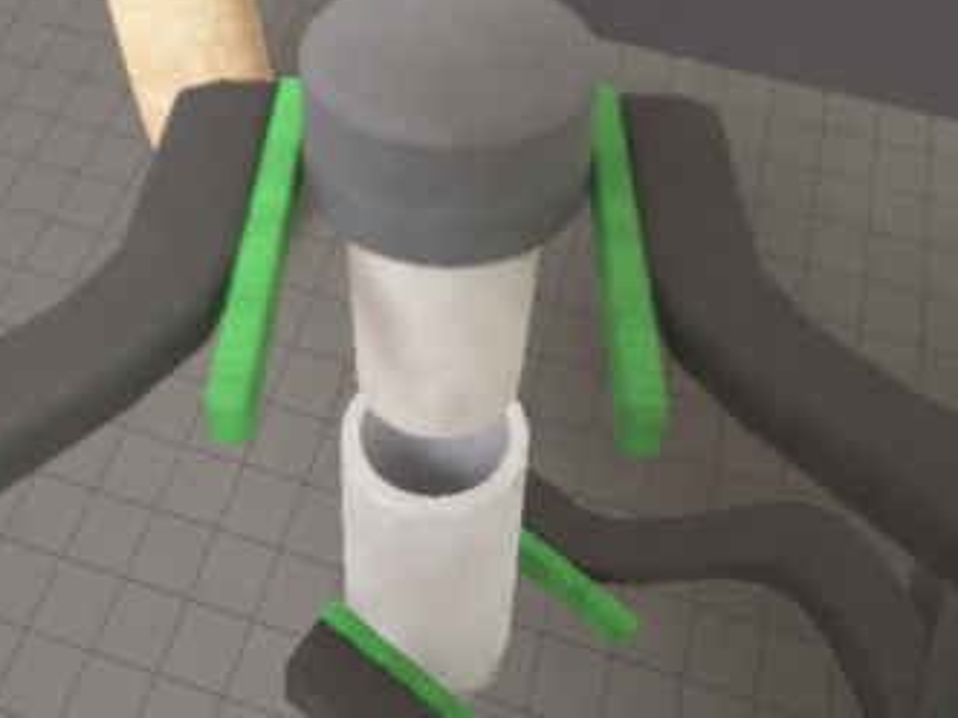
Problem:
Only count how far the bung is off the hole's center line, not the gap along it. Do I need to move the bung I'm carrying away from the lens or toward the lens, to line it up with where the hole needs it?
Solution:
I need to move it away from the lens.
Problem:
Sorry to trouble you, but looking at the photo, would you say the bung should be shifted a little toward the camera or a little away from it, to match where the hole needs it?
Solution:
away
